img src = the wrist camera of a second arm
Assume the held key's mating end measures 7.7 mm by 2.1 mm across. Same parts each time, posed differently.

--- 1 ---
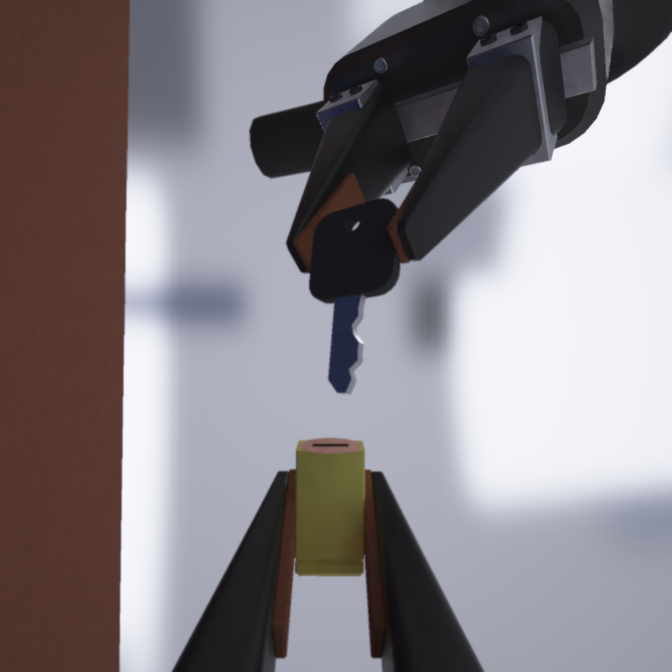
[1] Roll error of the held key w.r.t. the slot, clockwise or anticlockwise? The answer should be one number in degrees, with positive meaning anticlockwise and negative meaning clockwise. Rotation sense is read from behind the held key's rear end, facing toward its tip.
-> -35
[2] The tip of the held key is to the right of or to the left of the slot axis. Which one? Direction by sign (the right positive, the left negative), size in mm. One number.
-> 2.9
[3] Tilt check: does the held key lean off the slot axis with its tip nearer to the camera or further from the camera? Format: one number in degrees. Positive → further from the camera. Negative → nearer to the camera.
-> -17
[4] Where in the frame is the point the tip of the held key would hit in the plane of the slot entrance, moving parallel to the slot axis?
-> (343, 447)
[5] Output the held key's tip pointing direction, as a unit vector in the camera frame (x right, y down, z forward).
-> [-0.07, 0.96, -0.27]

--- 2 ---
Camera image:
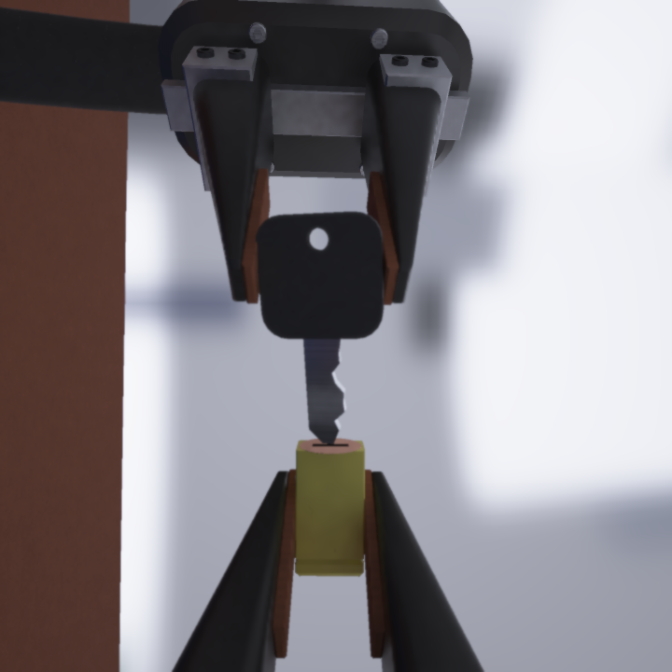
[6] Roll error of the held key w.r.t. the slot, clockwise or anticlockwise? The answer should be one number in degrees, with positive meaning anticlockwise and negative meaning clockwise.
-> -9
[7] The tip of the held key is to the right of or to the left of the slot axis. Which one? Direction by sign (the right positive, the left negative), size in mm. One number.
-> -0.3
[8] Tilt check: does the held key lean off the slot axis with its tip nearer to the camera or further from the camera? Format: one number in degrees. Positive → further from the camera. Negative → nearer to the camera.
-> 14
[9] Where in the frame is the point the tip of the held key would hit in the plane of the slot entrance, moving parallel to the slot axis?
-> (329, 454)
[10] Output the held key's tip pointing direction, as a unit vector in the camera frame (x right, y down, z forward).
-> [0.04, 0.97, 0.25]

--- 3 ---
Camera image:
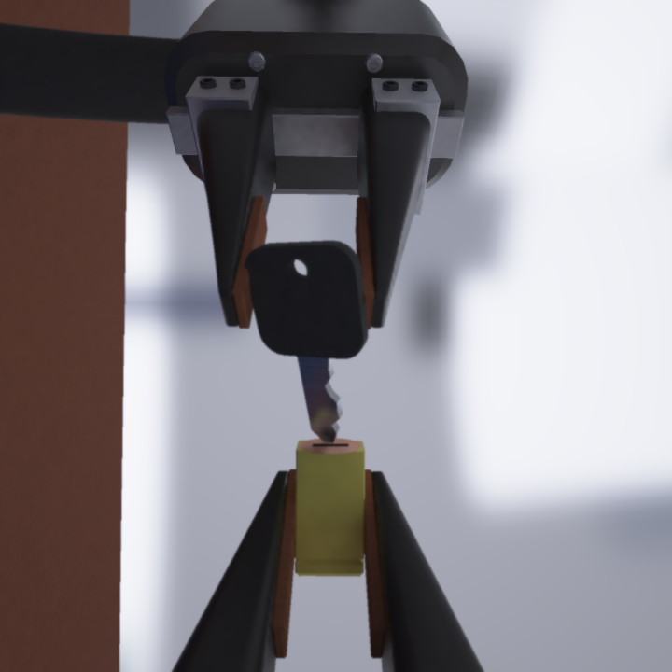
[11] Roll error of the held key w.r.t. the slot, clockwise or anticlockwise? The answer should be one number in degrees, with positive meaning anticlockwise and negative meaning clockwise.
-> -24
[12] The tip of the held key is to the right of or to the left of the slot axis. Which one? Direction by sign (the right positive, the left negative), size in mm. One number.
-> -0.1
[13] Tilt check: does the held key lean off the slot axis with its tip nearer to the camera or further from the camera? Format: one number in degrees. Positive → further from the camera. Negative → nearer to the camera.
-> 24
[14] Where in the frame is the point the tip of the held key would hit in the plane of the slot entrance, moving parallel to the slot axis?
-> (330, 442)
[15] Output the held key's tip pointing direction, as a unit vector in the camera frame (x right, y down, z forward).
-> [0.13, 0.90, 0.42]

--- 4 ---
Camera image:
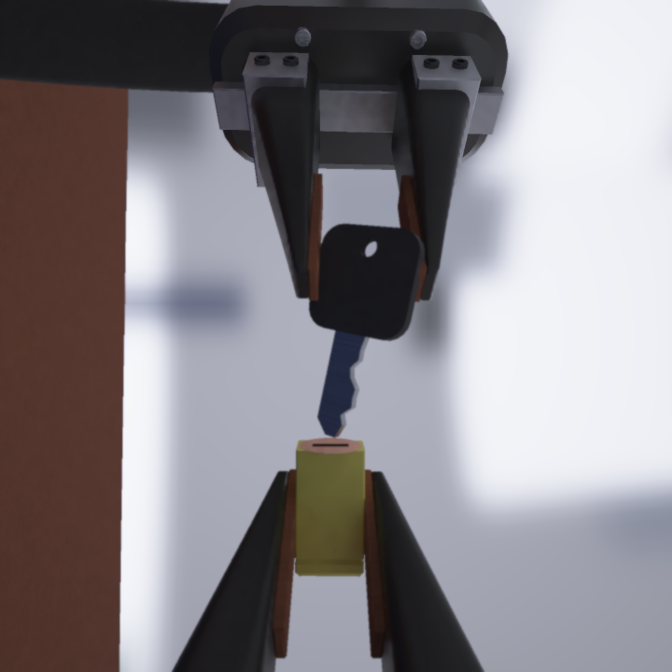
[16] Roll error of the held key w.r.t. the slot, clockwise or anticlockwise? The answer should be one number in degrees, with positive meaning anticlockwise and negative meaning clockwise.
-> -30
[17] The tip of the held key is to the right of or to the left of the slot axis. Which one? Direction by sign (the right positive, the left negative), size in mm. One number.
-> 0.3
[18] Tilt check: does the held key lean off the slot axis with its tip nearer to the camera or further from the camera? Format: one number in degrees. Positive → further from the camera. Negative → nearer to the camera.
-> 0
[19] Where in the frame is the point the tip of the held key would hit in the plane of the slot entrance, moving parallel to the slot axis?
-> (331, 449)
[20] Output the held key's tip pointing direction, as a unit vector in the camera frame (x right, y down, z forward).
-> [-0.20, 0.98, 0.02]

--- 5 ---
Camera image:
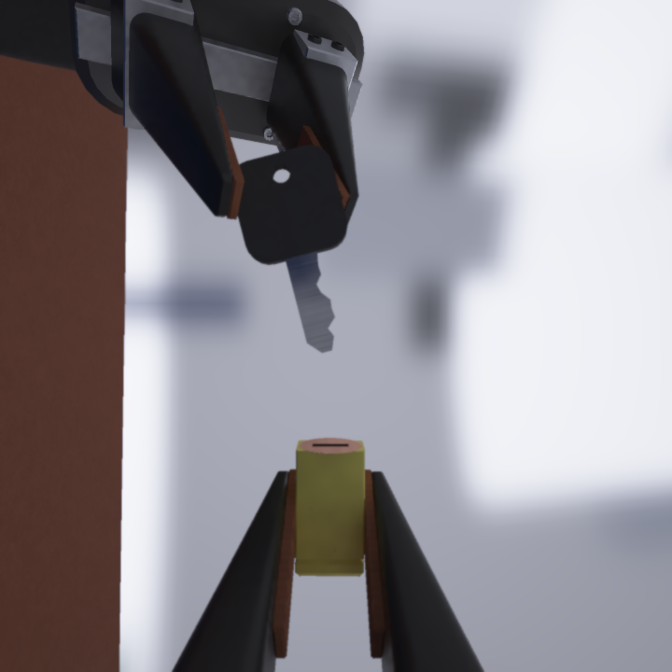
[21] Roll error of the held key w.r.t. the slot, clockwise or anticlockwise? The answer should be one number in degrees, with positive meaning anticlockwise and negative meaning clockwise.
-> -1
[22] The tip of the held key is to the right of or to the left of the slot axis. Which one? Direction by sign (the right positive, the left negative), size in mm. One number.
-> -0.9
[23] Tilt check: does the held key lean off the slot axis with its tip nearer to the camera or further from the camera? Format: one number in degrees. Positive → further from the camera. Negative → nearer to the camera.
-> -1
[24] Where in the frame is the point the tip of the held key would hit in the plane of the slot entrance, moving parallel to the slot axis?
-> (326, 443)
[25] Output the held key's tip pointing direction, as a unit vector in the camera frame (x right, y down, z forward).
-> [0.25, 0.97, 0.00]

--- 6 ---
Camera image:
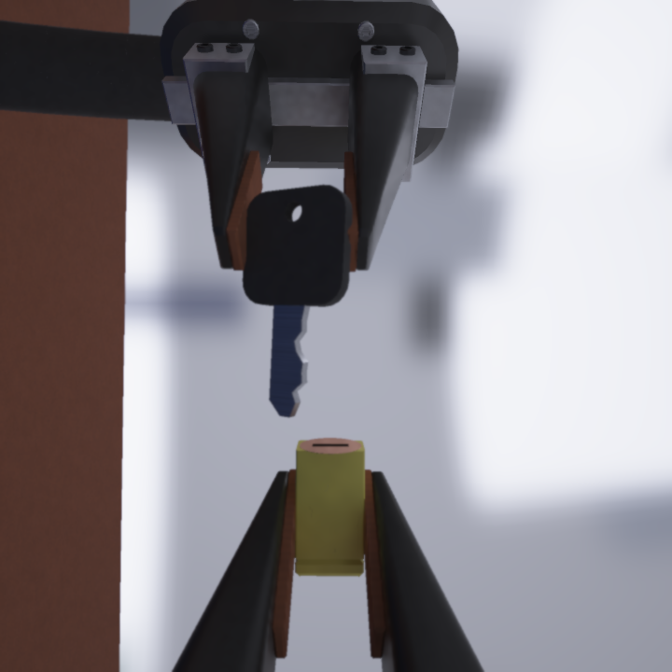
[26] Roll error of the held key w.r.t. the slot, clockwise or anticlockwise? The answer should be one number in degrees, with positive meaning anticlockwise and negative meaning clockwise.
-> -27
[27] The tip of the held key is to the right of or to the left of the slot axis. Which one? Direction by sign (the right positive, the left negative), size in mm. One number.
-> -9.2
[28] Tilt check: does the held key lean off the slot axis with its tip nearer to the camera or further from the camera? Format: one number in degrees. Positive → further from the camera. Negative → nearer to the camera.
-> -1
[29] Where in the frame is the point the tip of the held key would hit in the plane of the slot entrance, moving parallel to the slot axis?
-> (286, 457)
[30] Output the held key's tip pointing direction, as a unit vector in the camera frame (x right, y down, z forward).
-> [-0.05, 1.00, 0.00]
